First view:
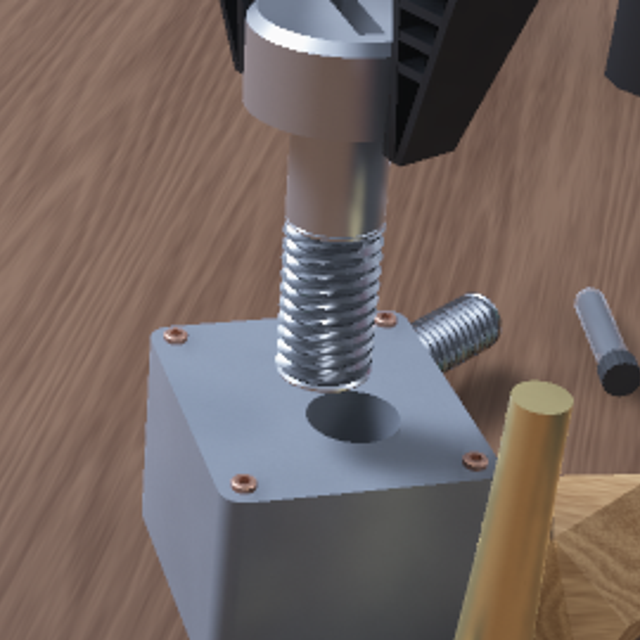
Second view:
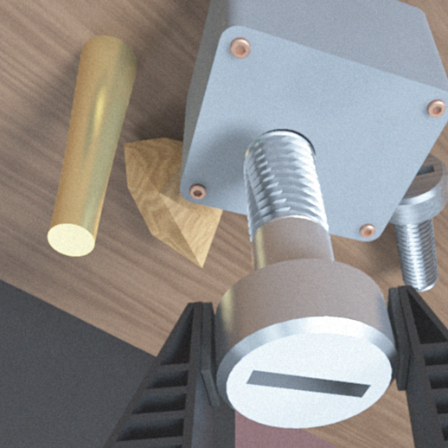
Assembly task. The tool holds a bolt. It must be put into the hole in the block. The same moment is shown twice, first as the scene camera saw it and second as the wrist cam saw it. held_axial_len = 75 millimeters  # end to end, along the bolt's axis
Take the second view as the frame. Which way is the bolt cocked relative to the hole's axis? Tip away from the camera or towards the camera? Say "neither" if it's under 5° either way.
neither
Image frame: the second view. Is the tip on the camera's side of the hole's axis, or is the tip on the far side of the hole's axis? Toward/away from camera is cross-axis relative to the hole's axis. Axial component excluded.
Camera's side
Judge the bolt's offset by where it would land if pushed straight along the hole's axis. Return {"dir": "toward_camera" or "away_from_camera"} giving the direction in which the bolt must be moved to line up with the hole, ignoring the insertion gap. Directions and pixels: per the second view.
{"dir": "away_from_camera"}
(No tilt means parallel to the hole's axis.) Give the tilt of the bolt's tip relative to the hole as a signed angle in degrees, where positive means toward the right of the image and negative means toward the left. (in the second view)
-3°
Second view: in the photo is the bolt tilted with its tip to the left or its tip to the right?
left
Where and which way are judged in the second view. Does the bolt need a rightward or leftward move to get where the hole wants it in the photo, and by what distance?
Rightward, 0.9 mm
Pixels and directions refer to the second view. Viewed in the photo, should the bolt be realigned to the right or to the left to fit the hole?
Right
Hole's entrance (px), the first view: (353, 416)
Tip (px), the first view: (323, 370)
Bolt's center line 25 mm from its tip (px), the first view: (331, 259)
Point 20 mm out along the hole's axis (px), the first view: (363, 334)
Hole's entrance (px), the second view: (282, 157)
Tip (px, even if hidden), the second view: (279, 159)
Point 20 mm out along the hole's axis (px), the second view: (285, 201)
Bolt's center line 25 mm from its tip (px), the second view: (287, 221)
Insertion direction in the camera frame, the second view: [-0.08, -0.78, 0.62]
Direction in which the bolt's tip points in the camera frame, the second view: [-0.13, -0.77, 0.62]
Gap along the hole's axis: 15.1 mm
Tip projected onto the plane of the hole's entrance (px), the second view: (277, 127)
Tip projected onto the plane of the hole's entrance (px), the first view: (316, 432)
